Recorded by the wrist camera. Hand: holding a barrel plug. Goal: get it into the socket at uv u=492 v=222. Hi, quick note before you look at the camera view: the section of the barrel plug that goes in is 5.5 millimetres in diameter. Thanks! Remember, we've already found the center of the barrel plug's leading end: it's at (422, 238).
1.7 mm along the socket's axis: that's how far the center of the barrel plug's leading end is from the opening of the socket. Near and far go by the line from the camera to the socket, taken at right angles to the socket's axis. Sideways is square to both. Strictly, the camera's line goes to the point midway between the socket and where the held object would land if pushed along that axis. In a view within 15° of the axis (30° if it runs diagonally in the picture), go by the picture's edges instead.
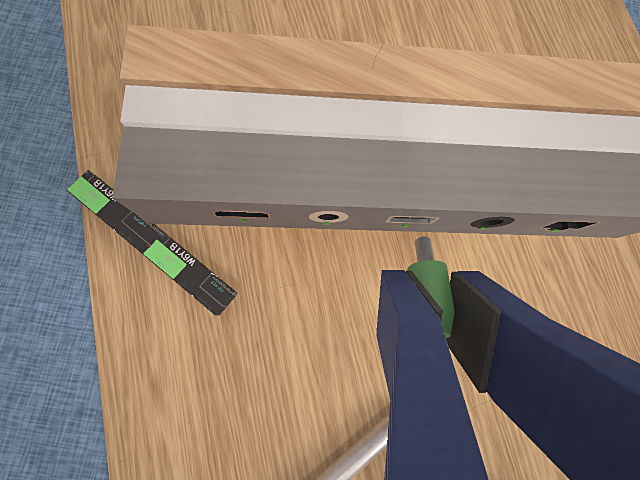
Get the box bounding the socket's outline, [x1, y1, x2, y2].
[480, 219, 503, 225]

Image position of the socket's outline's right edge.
(503, 221)

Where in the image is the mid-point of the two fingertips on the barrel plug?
(427, 304)

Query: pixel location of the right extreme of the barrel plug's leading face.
(428, 237)

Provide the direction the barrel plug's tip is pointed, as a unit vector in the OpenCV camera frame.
[0.03, -0.88, 0.48]

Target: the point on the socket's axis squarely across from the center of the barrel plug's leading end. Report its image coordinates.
(492, 228)

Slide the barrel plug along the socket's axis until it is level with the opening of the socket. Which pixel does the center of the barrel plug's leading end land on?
(422, 234)

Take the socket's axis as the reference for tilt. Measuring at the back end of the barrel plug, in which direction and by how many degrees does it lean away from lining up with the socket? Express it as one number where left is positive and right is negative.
-5°

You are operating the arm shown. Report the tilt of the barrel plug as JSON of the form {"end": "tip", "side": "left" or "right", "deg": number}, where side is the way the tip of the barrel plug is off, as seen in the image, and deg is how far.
{"end": "tip", "side": "left", "deg": 5}

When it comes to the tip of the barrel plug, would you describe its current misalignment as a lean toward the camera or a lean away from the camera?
Away

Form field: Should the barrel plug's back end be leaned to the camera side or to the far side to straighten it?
The back end should be leaned 16° to the far side.

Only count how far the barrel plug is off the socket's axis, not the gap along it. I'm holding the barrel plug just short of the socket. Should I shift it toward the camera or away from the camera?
I should shift it toward the camera.
